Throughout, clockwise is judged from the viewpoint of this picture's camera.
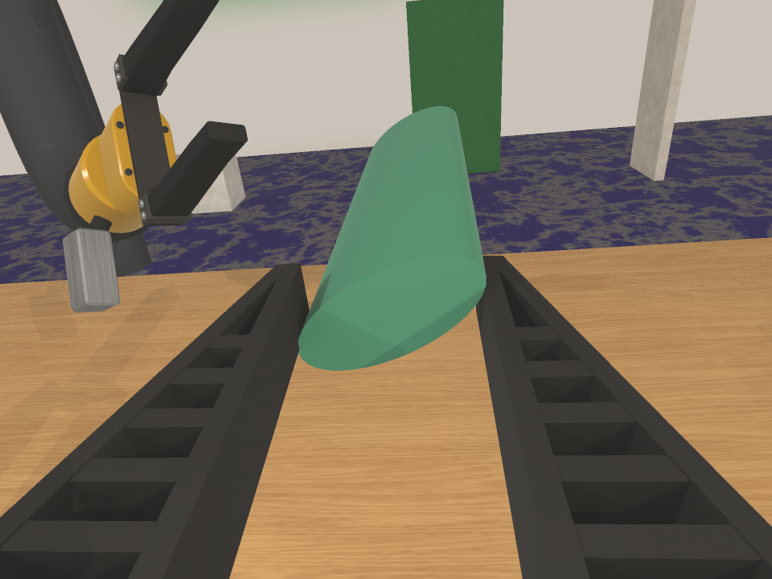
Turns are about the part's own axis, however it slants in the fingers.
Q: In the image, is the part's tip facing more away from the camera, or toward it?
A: away
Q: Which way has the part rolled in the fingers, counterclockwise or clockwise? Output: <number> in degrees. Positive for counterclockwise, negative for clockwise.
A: 29
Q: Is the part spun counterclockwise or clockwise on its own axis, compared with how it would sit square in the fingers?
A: counterclockwise
